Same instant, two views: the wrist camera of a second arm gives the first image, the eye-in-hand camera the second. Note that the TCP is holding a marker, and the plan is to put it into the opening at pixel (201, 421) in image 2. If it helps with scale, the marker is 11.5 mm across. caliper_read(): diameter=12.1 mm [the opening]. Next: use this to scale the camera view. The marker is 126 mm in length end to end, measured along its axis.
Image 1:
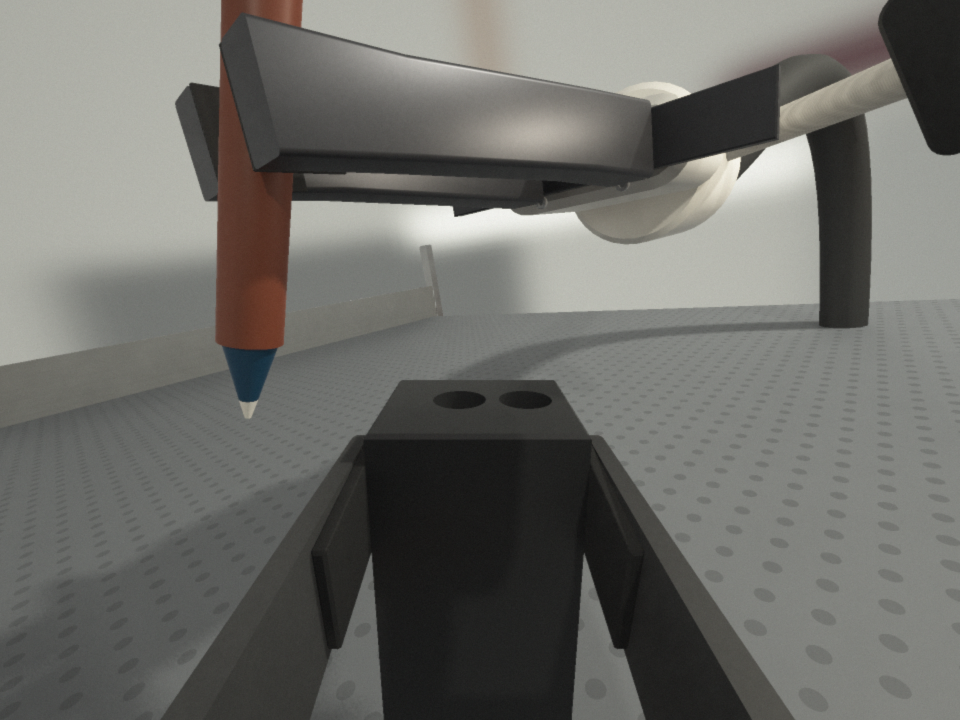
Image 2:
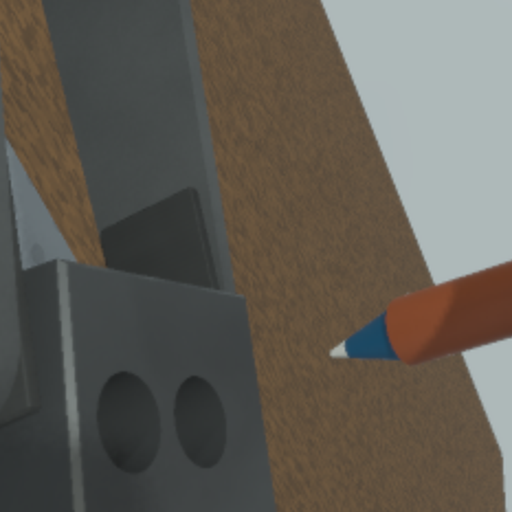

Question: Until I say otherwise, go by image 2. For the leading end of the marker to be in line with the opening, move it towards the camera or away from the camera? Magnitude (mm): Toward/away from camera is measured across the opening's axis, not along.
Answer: 43.4 mm towards
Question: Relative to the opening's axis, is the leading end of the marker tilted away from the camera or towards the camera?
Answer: Away
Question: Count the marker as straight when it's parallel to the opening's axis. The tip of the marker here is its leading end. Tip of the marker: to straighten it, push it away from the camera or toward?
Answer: Toward
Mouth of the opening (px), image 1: (459, 399)
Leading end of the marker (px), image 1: (247, 417)
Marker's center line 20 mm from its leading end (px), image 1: (251, 319)
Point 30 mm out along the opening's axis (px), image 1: (458, 264)
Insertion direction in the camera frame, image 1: [0.00, 0.97, 0.24]
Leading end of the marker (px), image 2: (332, 353)
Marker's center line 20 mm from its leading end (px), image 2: (427, 324)
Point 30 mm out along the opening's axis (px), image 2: (400, 365)
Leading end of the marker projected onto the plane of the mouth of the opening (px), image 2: (331, 354)
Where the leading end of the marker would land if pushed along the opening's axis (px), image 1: (248, 418)
